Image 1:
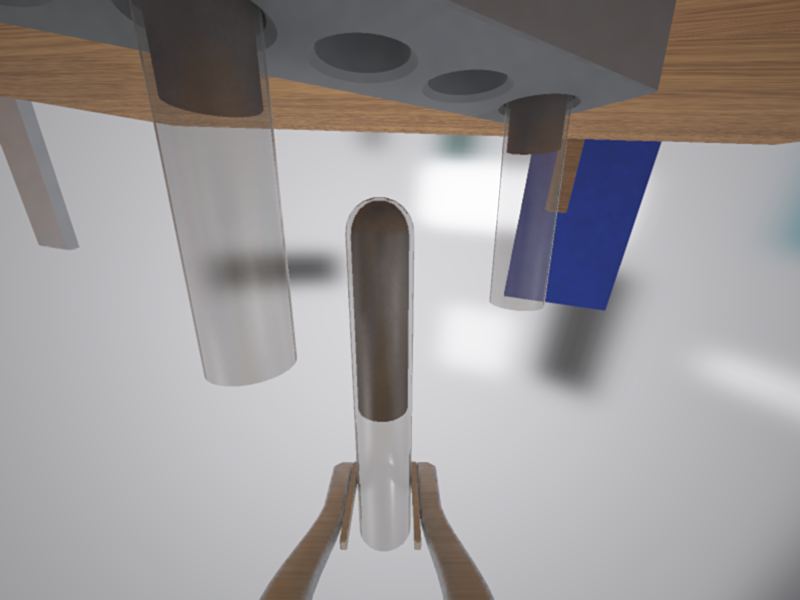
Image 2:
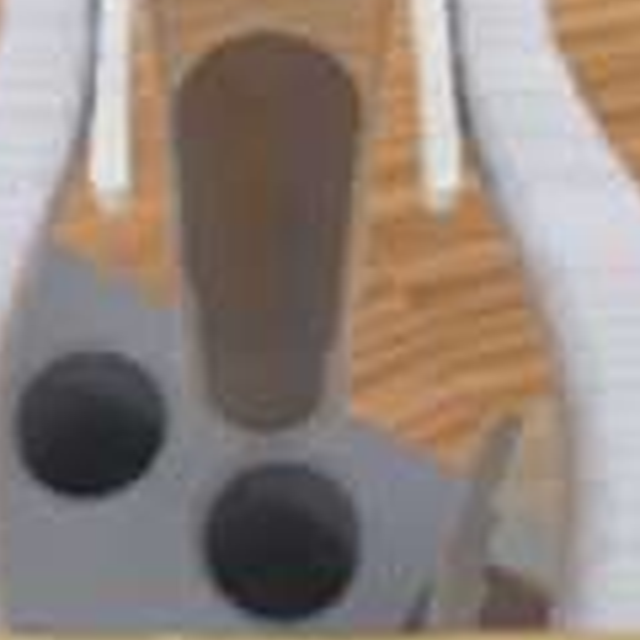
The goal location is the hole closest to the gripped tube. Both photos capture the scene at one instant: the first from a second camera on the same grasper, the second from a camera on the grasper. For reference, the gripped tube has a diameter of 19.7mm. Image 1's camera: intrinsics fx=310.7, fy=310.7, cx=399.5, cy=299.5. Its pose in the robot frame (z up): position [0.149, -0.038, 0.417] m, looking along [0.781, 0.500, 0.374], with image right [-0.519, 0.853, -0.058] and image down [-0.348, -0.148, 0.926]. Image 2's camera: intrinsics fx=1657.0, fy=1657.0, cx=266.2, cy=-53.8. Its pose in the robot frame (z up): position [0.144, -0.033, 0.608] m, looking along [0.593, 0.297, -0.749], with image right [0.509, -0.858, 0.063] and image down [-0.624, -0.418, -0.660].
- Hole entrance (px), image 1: (363, 62)
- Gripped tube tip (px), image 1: (379, 197)
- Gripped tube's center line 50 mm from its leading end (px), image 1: (382, 361)
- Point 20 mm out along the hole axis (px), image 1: (366, 159)
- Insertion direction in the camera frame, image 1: [0.00, -0.96, -0.28]
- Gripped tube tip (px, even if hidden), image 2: (265, 391)
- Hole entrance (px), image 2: (283, 535)
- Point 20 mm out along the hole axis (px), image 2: (285, 486)
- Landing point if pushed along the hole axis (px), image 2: (263, 469)
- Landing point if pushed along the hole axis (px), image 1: (377, 78)

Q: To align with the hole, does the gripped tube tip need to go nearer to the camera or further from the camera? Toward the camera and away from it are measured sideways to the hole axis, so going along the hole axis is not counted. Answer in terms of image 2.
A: Nearer

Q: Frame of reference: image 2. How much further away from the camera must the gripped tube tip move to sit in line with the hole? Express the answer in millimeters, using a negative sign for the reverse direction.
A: -8.7

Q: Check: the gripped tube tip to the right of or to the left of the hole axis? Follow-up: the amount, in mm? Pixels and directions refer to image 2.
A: Left, 2.8 mm

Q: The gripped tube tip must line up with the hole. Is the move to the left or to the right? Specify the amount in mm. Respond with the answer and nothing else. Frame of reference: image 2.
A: Right, 2.8 mm

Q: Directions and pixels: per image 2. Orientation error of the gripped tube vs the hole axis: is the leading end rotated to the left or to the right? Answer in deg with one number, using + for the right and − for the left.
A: 0

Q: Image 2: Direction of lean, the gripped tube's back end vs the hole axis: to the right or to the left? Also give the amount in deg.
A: 0°

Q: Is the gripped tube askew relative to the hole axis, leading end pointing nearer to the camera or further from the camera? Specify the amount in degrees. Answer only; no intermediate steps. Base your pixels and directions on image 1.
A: 0°

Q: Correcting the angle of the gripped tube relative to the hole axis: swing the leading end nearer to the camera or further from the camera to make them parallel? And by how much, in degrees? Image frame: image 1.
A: 0°
